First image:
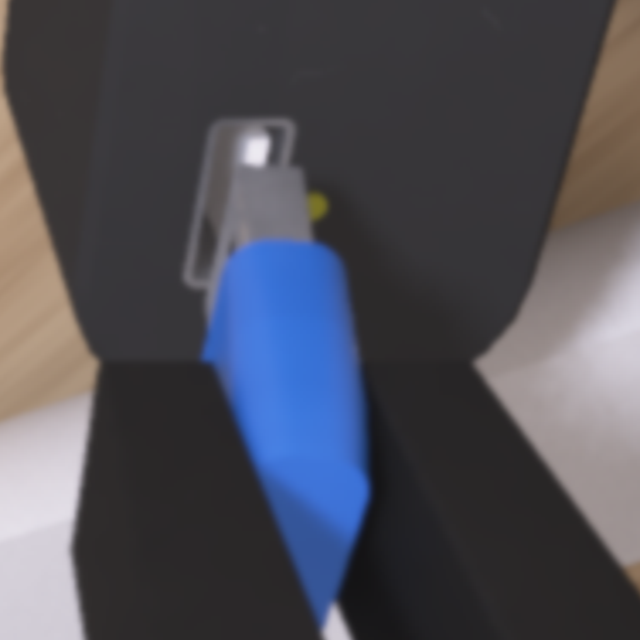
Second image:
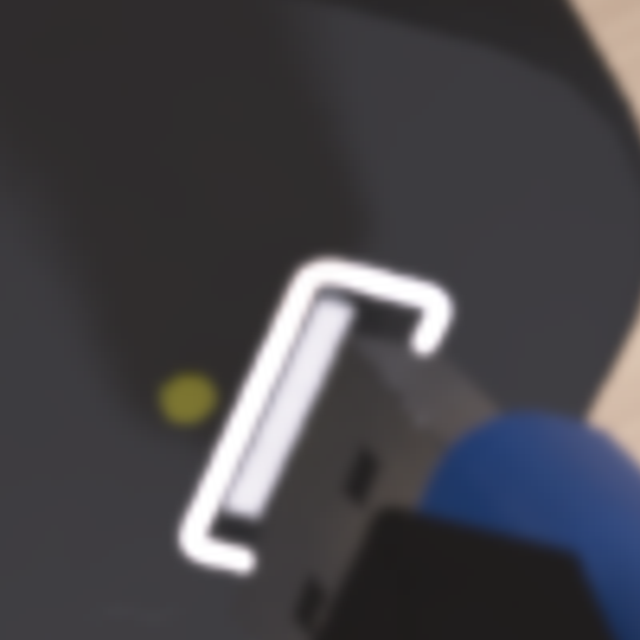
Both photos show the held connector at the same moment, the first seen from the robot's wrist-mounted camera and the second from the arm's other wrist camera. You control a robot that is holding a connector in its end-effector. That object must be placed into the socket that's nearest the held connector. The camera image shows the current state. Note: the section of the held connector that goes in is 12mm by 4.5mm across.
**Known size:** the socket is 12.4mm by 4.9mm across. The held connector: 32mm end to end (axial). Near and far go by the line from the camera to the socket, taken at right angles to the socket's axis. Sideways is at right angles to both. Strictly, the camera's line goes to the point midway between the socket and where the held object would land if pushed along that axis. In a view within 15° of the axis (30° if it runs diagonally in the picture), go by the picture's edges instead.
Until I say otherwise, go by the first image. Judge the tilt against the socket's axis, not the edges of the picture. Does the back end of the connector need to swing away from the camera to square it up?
No
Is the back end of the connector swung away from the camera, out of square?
Yes
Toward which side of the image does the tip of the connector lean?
Right
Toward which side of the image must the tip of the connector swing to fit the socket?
Left
